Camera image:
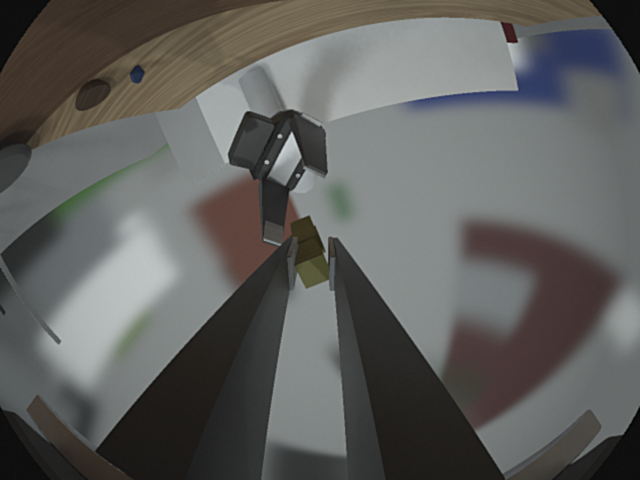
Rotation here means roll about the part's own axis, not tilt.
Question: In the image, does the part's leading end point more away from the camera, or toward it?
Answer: away
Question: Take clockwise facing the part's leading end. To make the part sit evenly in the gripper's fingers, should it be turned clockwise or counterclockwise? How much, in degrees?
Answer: counterclockwise, 20°
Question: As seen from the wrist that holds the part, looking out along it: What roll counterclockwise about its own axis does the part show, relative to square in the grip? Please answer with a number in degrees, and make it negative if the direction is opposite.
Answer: 20
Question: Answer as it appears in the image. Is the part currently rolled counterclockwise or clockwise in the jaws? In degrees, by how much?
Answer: counterclockwise, 20°
